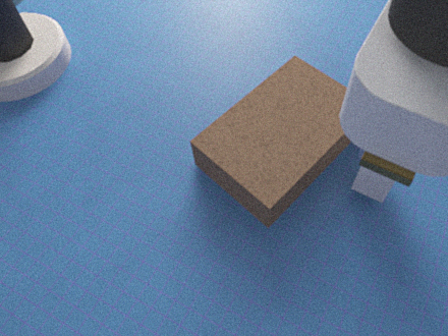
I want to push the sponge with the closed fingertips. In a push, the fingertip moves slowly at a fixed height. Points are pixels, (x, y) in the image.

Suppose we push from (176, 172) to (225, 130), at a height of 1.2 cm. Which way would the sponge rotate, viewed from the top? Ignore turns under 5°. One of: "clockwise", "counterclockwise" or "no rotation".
clockwise
